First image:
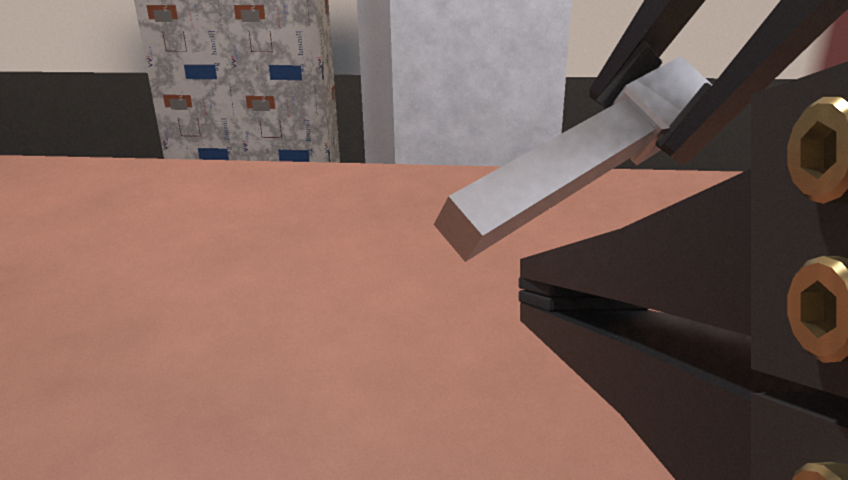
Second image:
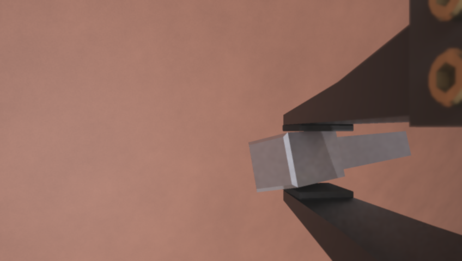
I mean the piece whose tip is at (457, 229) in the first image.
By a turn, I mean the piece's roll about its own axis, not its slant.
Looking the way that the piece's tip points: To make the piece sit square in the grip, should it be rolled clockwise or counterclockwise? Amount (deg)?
Clockwise, 12 degrees

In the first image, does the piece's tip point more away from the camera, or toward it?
Toward

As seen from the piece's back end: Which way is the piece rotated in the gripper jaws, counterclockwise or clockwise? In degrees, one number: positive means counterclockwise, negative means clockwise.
+12
